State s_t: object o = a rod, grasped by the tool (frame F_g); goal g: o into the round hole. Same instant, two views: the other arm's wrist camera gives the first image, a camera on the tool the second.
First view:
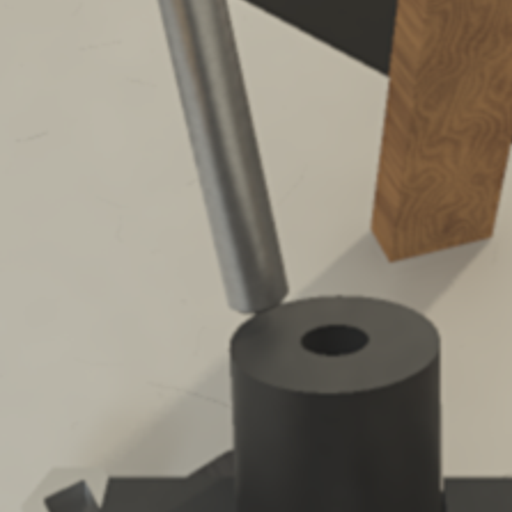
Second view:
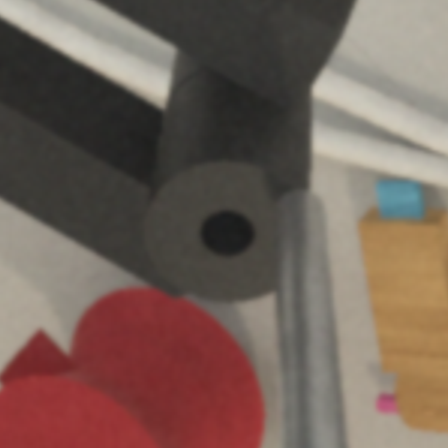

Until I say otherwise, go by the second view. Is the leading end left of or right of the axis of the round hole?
right
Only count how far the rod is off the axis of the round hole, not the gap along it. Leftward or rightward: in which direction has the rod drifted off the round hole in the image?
Rightward
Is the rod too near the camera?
Yes
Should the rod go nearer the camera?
No
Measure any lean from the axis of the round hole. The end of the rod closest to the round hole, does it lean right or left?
It leans left.
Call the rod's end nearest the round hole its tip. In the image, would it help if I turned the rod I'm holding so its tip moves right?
Yes
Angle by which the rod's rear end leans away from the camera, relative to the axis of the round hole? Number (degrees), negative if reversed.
-9
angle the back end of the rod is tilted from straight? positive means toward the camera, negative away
+9°
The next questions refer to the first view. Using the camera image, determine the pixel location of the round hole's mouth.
(334, 339)
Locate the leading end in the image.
(259, 301)
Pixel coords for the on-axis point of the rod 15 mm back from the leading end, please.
(222, 133)
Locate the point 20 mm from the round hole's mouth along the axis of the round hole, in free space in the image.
(327, 96)
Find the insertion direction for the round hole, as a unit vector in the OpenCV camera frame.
[0.02, 0.98, 0.18]
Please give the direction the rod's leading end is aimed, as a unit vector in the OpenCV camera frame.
[0.18, 0.96, 0.22]
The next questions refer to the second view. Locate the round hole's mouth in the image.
(227, 233)
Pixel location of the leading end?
(299, 212)
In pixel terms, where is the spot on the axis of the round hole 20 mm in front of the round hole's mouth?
(215, 366)
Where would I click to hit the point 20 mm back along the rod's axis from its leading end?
(305, 311)
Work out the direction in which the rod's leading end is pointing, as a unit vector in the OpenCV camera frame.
[-0.03, -0.21, 0.98]
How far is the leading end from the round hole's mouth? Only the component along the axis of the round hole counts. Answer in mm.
1 mm
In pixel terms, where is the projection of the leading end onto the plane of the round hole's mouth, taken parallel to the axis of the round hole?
(300, 205)
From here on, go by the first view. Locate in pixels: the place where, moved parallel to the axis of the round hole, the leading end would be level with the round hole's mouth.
(260, 314)
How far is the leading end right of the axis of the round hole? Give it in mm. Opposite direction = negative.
-6
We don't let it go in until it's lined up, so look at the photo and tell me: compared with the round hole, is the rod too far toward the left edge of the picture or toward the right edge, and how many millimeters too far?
Toward the left edge, 6 mm
